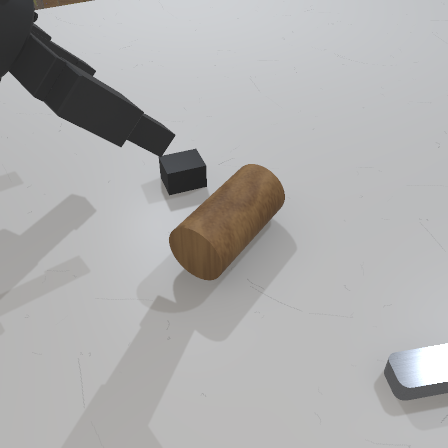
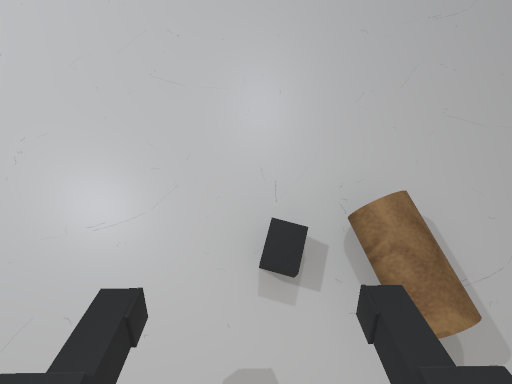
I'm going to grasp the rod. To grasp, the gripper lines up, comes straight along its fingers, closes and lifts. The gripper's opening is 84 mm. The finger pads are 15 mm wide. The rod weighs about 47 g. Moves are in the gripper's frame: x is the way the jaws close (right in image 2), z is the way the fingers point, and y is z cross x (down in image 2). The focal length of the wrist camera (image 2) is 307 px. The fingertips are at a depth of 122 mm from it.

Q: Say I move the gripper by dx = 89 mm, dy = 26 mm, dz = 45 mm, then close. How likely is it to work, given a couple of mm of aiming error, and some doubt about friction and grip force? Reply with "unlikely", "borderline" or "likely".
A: likely
